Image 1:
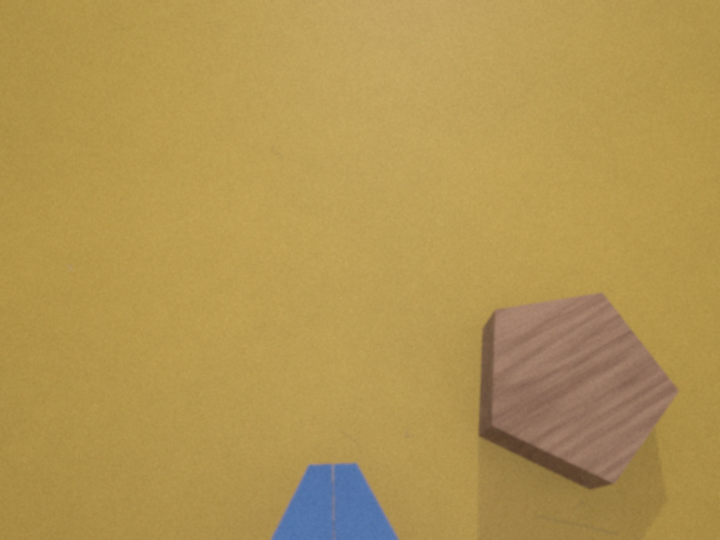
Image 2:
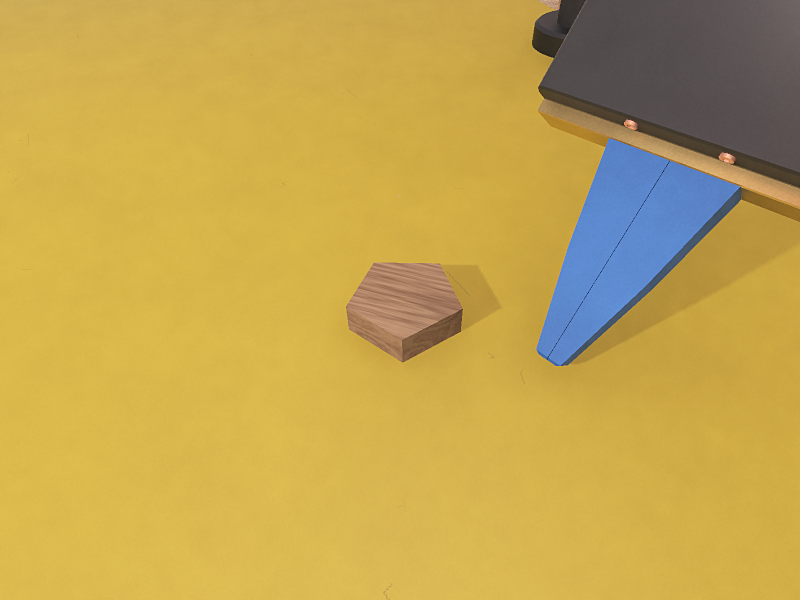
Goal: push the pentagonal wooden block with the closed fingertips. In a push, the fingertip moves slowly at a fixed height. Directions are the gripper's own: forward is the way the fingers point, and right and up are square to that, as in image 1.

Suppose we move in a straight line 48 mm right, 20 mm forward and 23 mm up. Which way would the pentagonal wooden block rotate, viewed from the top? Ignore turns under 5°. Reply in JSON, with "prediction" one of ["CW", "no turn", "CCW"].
{"prediction": "CW"}

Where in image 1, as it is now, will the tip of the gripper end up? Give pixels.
(505, 355)

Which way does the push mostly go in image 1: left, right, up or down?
right

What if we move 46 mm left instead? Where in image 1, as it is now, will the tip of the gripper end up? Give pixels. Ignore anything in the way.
(145, 483)

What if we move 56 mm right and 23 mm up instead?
(561, 386)

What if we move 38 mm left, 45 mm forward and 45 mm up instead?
(202, 259)

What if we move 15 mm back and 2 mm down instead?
(333, 523)
